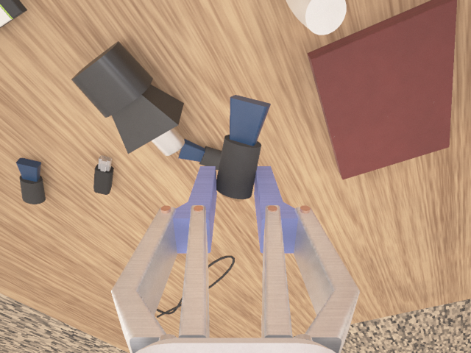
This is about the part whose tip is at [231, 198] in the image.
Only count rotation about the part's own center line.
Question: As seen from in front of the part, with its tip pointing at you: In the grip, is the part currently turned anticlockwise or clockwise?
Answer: Anticlockwise
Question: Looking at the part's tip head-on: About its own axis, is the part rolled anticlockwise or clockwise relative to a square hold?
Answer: Anticlockwise
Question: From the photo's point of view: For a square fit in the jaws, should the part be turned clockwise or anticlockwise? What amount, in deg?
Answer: Anticlockwise, 21°
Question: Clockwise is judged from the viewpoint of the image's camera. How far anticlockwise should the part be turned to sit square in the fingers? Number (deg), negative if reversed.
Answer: 21
